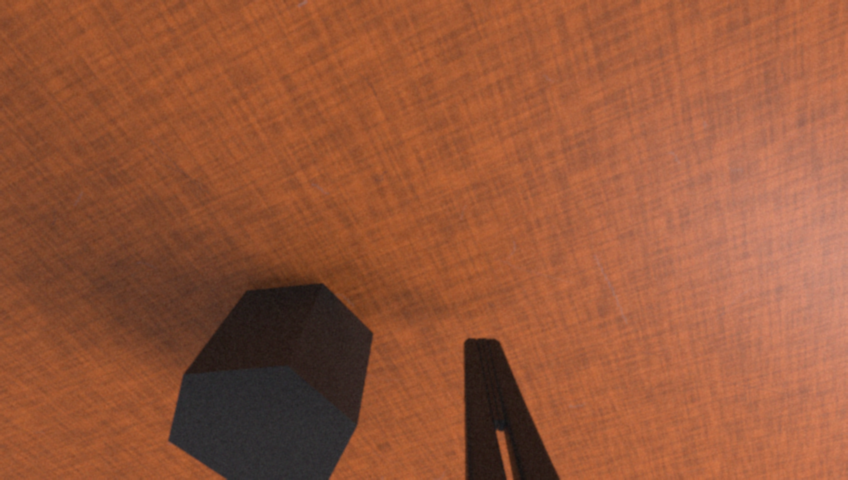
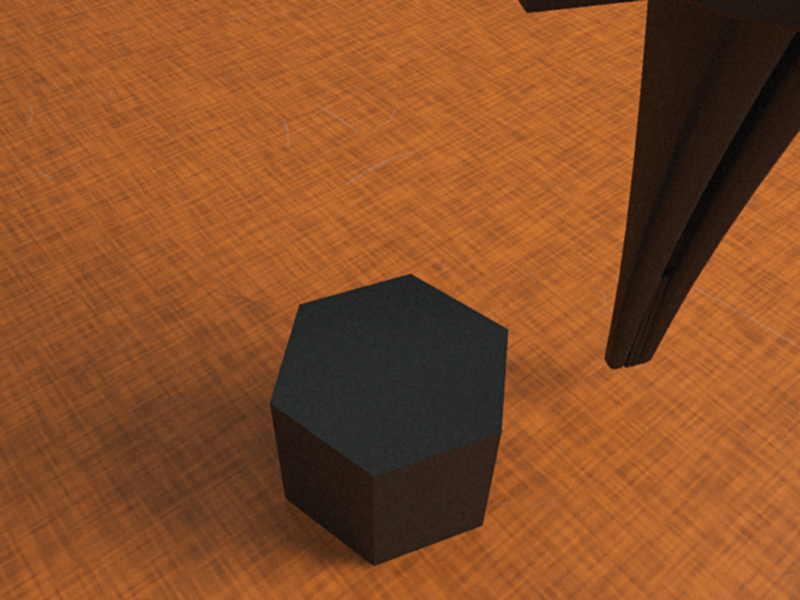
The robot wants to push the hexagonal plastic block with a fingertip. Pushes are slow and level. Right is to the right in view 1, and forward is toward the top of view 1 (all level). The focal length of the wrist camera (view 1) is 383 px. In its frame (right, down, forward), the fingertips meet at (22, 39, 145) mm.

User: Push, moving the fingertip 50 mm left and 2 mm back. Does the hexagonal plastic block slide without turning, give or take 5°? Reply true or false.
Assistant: true
